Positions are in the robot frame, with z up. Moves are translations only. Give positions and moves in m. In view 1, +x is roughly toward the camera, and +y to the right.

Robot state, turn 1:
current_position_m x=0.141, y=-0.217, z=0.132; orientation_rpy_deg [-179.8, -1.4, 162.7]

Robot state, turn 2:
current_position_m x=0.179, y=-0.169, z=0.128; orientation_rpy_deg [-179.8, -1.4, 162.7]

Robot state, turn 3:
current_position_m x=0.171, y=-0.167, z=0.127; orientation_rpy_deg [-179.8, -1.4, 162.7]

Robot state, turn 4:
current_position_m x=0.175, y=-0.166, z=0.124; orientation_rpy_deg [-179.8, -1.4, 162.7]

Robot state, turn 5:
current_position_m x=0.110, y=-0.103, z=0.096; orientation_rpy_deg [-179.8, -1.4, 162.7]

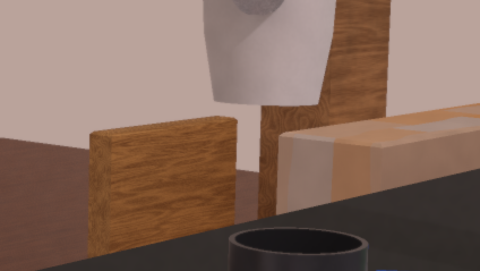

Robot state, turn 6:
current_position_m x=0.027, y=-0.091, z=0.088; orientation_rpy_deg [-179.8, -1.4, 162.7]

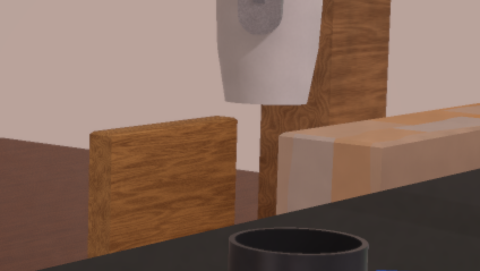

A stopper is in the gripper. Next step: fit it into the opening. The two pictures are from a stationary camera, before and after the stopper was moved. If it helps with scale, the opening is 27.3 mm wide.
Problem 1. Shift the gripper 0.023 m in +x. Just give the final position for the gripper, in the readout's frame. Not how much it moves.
x=0.050, y=-0.091, z=0.088
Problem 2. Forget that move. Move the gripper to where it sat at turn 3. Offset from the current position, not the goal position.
x=0.144, y=-0.076, z=0.039
